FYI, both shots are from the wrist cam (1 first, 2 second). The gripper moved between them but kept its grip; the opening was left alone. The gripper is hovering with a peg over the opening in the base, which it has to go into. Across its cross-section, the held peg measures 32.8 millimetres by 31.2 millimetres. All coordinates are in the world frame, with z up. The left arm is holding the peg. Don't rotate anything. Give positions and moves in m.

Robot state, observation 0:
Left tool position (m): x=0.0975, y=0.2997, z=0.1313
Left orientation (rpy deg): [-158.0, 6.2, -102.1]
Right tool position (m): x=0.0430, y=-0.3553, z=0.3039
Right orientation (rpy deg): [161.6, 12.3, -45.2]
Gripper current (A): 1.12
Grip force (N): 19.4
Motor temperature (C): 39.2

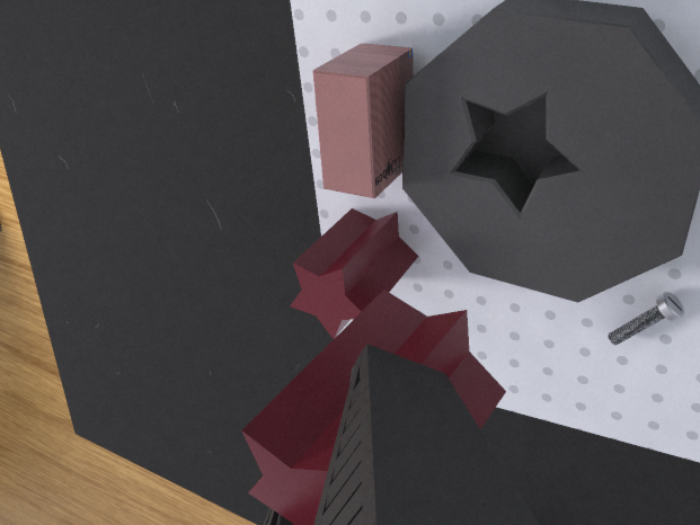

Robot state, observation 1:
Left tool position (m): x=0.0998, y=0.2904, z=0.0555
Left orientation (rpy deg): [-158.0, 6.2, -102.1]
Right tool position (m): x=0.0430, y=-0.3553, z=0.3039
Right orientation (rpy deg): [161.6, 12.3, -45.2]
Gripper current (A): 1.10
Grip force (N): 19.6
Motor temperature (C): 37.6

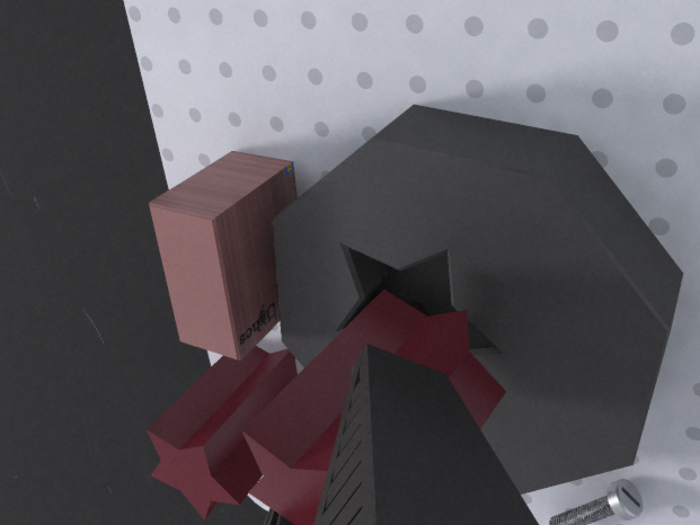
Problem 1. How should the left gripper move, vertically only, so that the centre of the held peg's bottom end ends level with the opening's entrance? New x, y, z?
x=0.0998, y=0.2904, z=0.0471
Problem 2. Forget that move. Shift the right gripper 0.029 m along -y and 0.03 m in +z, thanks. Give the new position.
x=0.0430, y=-0.3843, z=0.3339
